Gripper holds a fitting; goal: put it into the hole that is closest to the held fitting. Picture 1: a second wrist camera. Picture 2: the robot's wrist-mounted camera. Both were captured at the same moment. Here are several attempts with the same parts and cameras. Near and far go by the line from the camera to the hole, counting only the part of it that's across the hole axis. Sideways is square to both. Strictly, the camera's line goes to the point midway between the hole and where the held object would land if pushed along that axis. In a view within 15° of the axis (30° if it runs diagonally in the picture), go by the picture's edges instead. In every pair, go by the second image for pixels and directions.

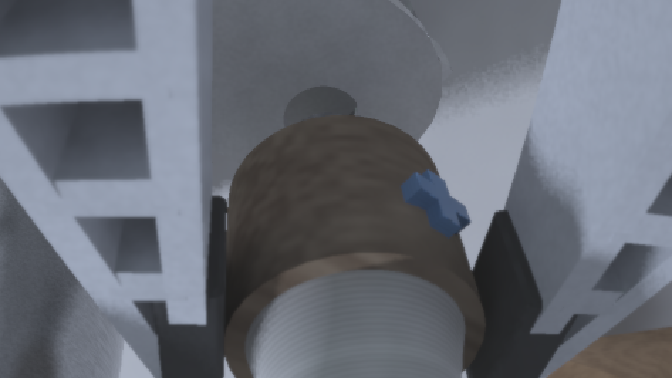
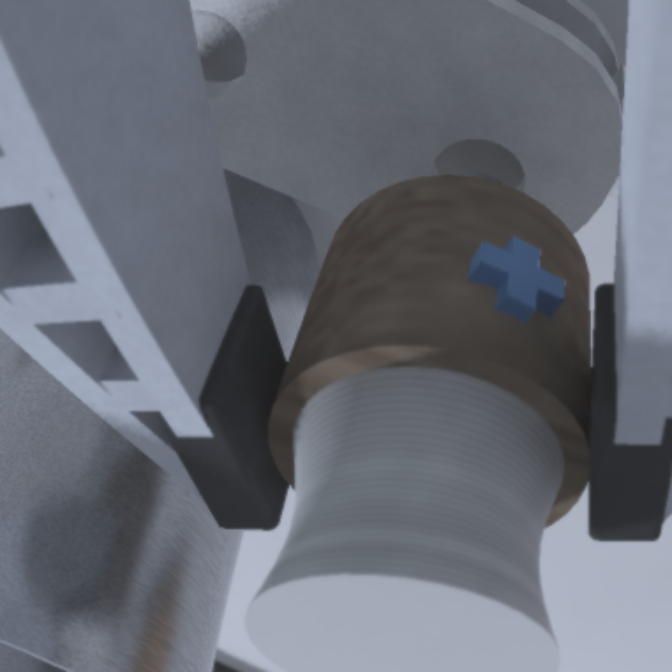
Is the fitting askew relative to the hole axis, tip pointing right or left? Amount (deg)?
0°
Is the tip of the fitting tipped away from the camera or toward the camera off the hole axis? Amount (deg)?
0°
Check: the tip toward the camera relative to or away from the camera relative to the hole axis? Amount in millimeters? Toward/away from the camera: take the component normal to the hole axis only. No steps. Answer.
away, 0.1 mm
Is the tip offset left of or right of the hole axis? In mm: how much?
0.0 mm
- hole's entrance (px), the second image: (477, 180)

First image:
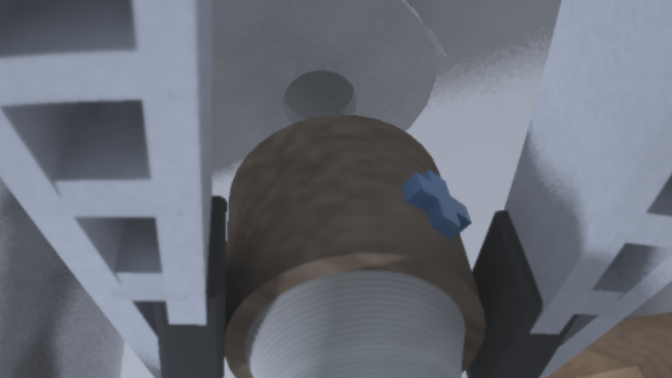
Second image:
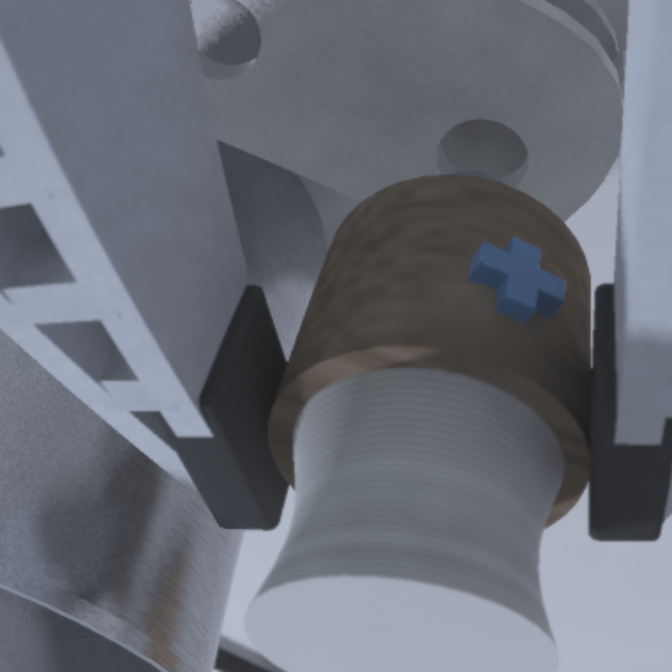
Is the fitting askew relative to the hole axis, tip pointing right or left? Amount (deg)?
0°
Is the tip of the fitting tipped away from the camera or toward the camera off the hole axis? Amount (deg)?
0°
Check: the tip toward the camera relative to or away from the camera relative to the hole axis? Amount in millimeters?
0.0 mm
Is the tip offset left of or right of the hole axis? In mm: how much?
0.0 mm
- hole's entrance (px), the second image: (482, 159)

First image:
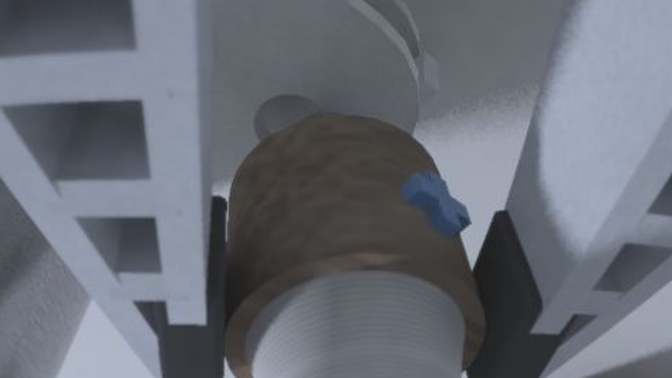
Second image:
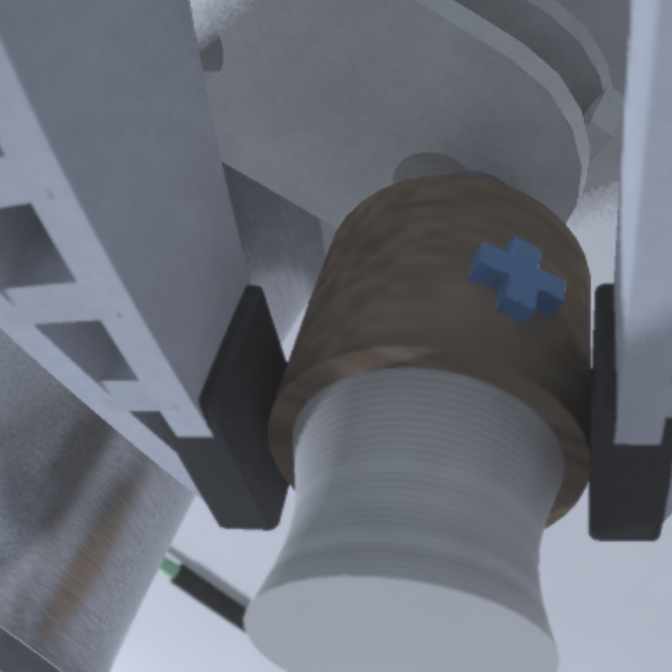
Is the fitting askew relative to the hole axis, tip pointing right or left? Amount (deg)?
left, 10°
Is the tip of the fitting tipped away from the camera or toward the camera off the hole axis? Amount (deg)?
away, 7°
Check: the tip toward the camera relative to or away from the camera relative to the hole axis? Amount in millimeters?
toward, 2.9 mm
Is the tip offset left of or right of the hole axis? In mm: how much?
right, 4.5 mm
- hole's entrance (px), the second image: (436, 193)

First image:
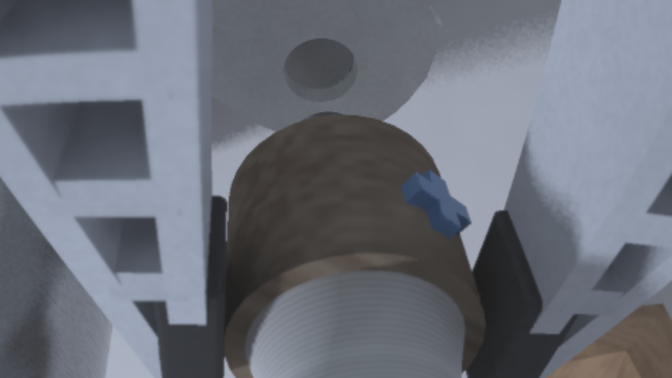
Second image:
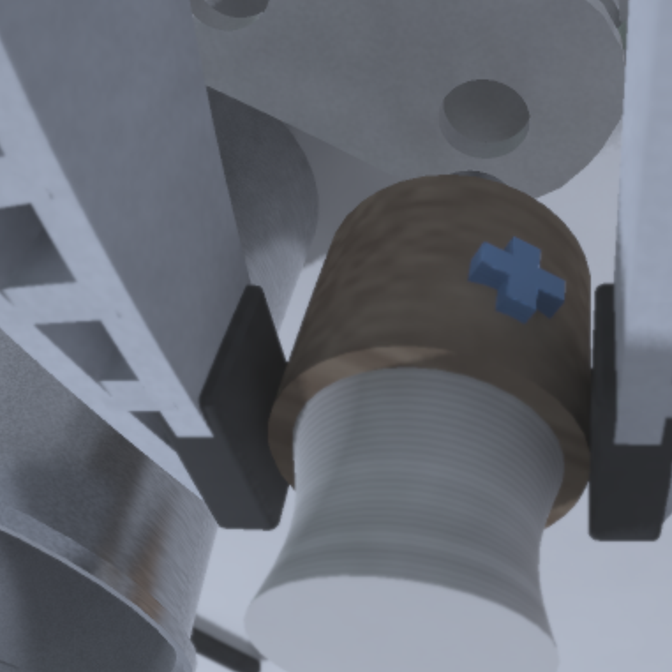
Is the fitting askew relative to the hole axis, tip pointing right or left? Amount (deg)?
0°
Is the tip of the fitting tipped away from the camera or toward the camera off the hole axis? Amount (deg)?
0°
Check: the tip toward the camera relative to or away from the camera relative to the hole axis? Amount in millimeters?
away, 3.7 mm
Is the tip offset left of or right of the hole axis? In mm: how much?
right, 0.8 mm
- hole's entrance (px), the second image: (483, 120)
